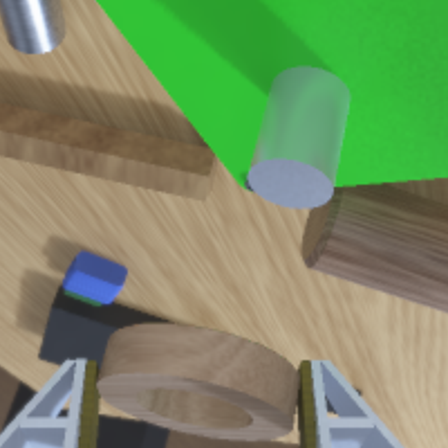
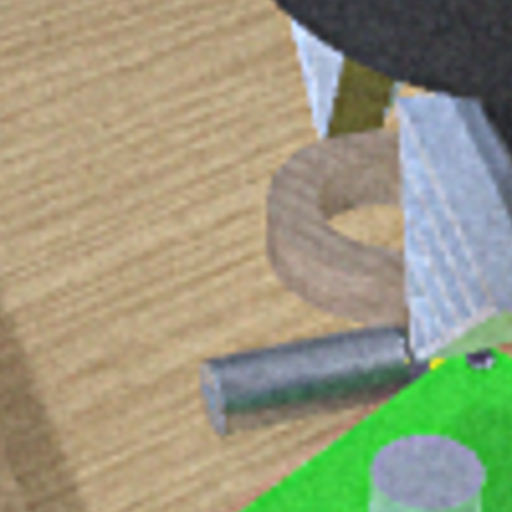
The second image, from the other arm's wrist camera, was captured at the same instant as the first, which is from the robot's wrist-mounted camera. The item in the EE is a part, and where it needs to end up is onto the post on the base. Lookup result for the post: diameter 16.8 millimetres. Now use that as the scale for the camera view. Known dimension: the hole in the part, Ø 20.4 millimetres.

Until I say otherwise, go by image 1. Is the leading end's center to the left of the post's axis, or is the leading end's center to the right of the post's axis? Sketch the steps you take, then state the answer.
Leading end at (203, 362), post at (290, 184)
Gap along the axis ≈ 36.4 mm
Pushed straight on, it lands at (247, 190)
Its miss has a component of 39.7 px left
Scale that way ≈ 5.09 px/mm
Offset = 39.7 / 5.09 = 7.8 mm
=> left
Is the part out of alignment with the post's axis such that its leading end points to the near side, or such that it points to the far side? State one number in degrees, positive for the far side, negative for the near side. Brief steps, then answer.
If it were straight, the part would be seen about 72° from end-on
It's seen about 72° from end-on
Its tail end leans 72 - 72 = 0°
=> 0
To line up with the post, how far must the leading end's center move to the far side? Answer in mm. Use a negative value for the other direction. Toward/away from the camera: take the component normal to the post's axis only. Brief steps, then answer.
Image 1: leading end at (203, 362), post at (290, 184)
Image 2: leading end at (386, 249), post at (427, 471)
Let g be the gap along the axis, d the offset away from image 1's camera, and s the offset to the right in image 1
s ≈ -7.8 mm
In image 1 it looks 33.5 mm out along the axis: 0.84 g + 0.54 d + 0.02 s = 33.5
In image 2 it looks -8.0 mm across the axis (right is positive): -0.93 d + 0.37 s = -8.0
Solving: g = 36.5 mm, d = 5.5 mm
=> -5.5
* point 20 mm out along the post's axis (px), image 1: (269, 276)
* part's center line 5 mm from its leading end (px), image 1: (197, 390)
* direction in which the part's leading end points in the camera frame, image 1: [0.18, -0.84, 0.50]
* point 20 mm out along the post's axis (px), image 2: (435, 367)
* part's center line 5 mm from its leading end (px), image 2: (388, 221)
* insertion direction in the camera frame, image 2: [-0.06, 0.78, 0.62]
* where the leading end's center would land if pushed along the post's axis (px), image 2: (376, 445)
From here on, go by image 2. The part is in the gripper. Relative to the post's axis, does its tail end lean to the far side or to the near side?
near side
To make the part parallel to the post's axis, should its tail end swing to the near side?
no
